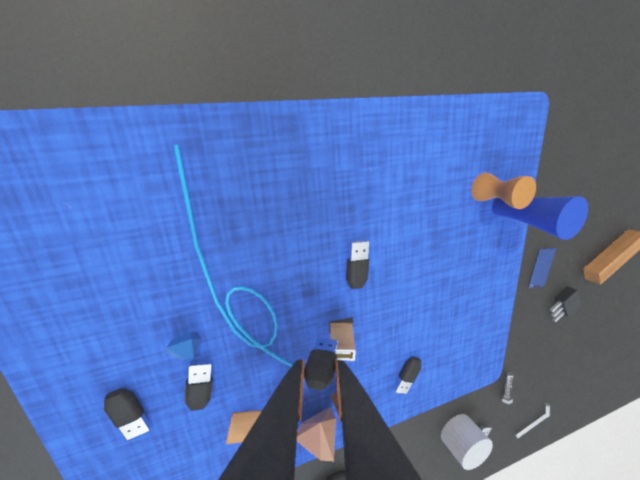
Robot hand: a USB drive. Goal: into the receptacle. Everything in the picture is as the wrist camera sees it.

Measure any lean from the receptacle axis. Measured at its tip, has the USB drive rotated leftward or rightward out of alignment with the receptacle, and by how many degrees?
Rightward, 9.0°
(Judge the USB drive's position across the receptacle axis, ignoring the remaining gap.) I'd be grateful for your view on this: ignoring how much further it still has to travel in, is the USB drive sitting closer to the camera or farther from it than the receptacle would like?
closer
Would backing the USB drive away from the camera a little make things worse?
No
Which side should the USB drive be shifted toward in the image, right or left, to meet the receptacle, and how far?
Right, 8.9 mm
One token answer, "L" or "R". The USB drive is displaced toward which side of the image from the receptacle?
L
